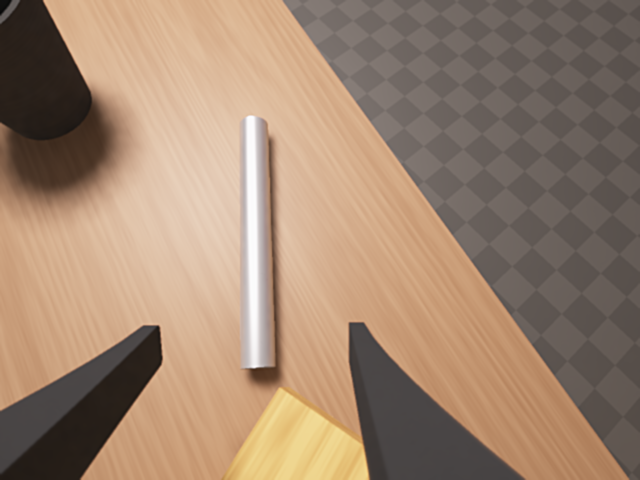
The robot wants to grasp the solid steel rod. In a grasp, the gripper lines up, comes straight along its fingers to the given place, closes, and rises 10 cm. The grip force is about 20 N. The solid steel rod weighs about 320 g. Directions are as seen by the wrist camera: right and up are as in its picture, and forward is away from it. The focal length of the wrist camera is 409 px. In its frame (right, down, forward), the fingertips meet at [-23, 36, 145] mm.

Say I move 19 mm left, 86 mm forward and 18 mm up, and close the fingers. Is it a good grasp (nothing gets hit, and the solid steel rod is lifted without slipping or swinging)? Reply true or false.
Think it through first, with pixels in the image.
Open fingertips: [186, 273] and [304, 271]
Their height above the table: 13 mm
Way in: clear.
The fingers overlap it by 11 mm from their tips.
Width at the pads: 18 mm
Once gripped, the pads press on it about 5° from head-on.
Weight: about 320 g
Center of mass: [255, 233]
The pads can hold that.
Answer: true
